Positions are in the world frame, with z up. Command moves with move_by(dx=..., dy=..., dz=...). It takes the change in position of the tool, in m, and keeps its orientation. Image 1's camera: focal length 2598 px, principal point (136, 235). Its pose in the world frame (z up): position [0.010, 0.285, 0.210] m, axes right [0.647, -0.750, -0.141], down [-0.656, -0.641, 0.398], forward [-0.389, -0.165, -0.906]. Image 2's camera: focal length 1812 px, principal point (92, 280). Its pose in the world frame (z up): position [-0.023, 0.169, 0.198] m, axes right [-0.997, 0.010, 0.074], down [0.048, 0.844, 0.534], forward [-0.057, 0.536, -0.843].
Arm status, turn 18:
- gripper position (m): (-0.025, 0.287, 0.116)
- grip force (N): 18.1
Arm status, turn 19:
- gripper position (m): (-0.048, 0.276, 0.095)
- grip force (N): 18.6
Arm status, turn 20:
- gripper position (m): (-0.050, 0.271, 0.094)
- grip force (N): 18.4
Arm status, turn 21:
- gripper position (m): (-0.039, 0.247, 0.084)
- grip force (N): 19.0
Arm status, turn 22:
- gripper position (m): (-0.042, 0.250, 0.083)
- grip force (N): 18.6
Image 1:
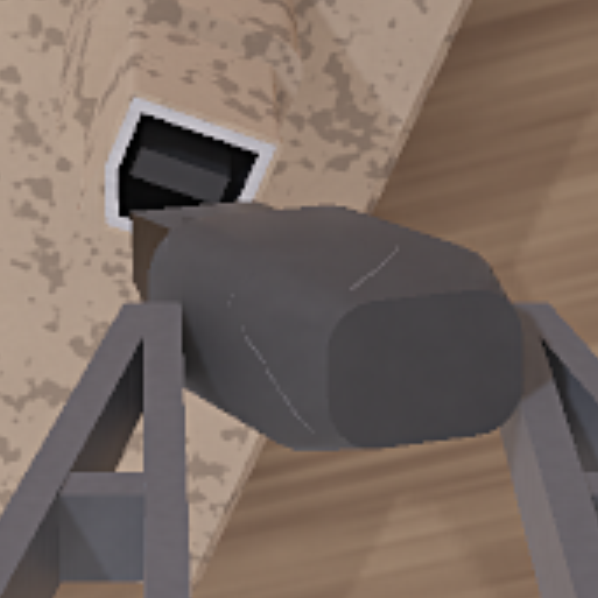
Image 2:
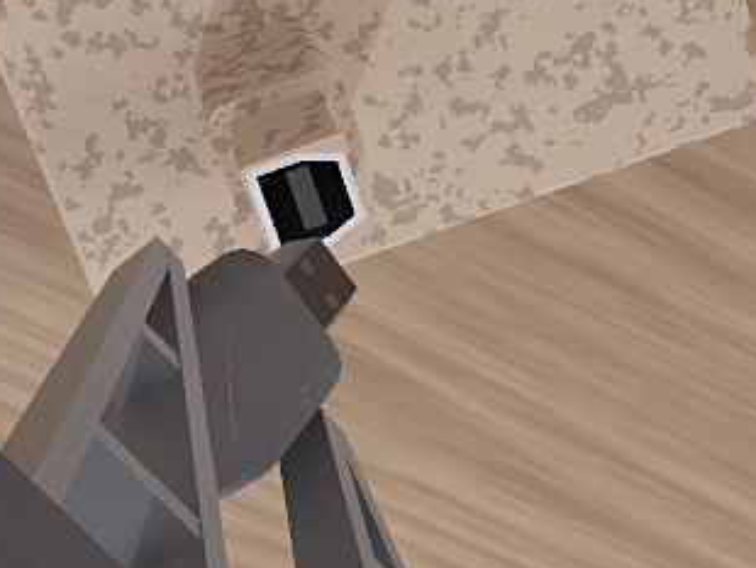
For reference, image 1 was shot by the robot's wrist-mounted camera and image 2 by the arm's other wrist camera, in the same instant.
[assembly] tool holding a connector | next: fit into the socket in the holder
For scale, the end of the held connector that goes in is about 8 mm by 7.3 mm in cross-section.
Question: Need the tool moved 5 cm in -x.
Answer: move_by(dx=-0.050, dy=0.000, dz=0.000)
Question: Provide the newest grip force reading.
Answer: 18.6 N
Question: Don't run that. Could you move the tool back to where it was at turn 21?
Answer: move_by(dx=0.003, dy=-0.003, dz=0.001)
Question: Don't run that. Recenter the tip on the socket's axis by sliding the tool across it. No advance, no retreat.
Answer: move_by(dx=-0.002, dy=-0.001, dz=0.000)
